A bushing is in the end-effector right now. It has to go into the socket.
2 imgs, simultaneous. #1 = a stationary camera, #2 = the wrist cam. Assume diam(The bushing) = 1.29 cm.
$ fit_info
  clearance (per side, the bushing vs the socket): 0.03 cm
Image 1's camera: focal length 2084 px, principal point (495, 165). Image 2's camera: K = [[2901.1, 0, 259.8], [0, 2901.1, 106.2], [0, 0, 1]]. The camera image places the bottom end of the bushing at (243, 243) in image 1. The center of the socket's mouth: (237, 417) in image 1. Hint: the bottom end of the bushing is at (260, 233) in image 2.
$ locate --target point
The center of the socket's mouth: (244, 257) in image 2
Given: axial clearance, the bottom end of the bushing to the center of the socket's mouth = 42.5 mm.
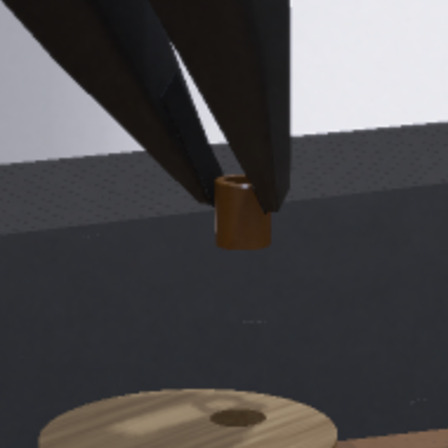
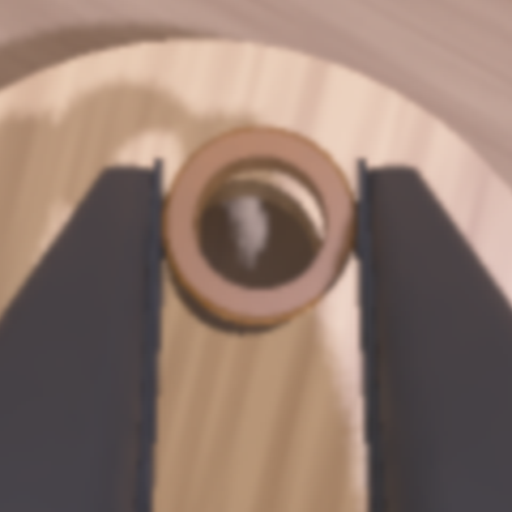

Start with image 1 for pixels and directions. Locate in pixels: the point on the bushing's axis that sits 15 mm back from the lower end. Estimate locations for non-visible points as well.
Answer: (243, 180)

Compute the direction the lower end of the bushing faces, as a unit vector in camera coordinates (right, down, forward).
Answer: [-0.02, 0.98, 0.20]

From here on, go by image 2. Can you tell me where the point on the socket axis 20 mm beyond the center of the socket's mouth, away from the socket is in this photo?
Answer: (243, 247)

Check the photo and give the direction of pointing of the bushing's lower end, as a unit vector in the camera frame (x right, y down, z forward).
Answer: [0.00, 0.09, 1.00]

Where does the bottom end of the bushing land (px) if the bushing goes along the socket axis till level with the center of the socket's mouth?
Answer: (260, 256)

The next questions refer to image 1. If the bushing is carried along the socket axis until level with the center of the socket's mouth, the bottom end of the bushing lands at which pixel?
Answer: (242, 418)

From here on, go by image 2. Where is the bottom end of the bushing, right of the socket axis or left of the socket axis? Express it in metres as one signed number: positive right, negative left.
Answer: 0.0013

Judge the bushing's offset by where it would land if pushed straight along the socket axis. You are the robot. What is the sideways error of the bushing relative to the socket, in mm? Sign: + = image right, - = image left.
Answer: +1.3 mm

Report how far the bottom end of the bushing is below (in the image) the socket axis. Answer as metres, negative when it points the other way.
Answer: -0.0001

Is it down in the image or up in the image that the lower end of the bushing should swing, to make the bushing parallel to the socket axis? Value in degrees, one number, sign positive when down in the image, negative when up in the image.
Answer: 0.0
